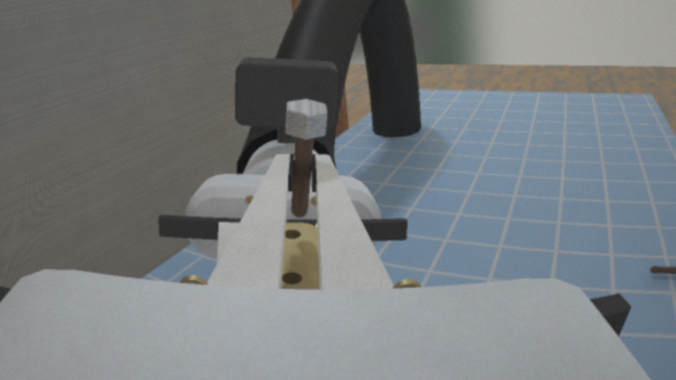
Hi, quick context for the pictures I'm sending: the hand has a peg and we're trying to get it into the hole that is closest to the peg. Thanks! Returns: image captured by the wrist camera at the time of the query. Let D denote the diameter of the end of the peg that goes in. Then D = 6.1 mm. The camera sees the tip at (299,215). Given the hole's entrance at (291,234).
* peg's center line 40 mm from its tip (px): (306,112)
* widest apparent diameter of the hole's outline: 18 px
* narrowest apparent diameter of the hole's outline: 9 px
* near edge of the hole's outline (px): (291,238)
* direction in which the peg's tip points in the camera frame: [-0.07, 0.95, 0.29]
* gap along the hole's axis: 8.0 mm
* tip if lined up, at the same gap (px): (292,215)
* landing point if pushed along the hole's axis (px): (298,235)

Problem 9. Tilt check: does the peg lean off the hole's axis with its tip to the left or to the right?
left

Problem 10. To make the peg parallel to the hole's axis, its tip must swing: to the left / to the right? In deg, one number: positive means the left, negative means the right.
-3

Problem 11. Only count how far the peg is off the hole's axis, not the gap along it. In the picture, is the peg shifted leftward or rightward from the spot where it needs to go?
It's shifted rightward.

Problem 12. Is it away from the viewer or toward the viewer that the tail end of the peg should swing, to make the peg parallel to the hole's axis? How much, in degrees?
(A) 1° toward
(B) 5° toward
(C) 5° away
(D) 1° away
C

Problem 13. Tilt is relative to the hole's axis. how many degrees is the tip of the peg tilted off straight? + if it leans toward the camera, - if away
-5°
